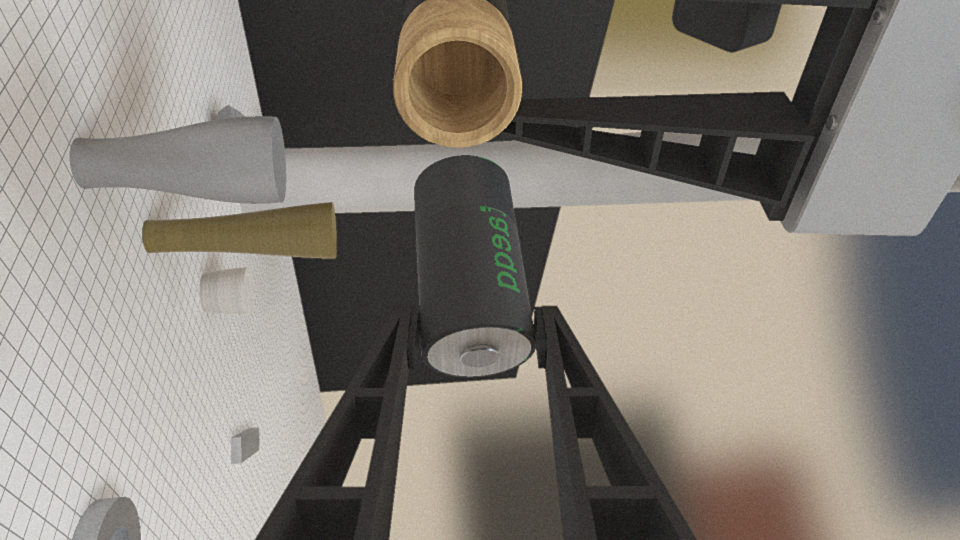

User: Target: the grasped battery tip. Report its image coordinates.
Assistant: [461, 188]

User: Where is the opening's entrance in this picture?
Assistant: [457, 92]

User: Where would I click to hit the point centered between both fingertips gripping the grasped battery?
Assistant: [477, 315]

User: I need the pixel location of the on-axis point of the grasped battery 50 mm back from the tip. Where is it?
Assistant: [479, 353]

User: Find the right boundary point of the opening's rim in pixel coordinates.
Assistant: [507, 91]

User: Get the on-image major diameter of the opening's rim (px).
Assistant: 99 px

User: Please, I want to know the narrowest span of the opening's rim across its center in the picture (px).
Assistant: 92 px

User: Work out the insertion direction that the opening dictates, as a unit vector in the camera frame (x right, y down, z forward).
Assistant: [-0.04, -0.68, 0.73]

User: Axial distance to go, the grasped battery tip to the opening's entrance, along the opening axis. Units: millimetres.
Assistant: 26.6 mm

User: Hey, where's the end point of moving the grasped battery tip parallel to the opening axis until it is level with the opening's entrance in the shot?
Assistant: [460, 137]

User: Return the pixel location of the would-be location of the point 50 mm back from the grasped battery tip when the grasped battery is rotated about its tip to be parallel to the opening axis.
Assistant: [466, 326]

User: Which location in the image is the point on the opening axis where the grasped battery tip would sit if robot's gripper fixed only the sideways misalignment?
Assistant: [459, 141]

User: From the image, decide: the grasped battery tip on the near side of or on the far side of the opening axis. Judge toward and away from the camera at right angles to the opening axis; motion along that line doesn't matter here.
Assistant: far side

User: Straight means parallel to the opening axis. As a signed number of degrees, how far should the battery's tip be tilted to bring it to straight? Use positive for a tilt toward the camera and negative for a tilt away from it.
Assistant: -12°

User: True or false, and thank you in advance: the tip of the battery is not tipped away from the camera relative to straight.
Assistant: True

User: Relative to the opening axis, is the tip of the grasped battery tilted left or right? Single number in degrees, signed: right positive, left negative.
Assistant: -3

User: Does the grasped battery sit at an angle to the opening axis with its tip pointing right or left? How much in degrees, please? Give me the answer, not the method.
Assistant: left, 3 degrees
